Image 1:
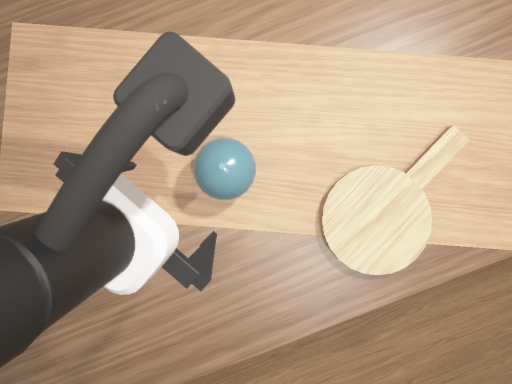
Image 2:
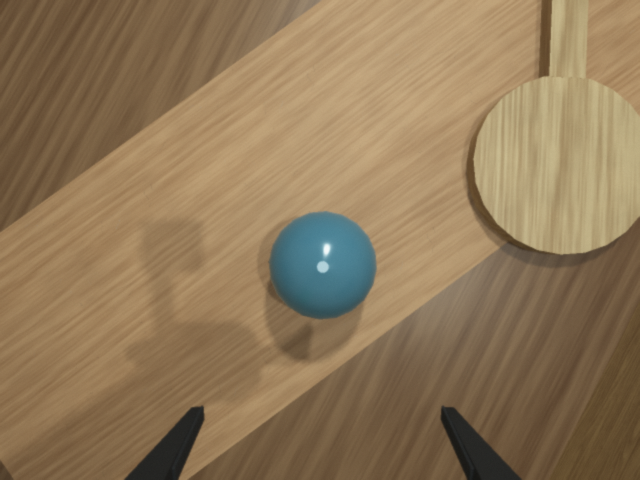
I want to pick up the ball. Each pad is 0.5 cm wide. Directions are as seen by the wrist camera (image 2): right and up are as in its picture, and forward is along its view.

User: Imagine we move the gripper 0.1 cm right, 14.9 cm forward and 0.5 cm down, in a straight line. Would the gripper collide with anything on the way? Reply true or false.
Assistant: false

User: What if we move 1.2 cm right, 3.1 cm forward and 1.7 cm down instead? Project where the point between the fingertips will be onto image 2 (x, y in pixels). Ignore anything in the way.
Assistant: [351, 418]
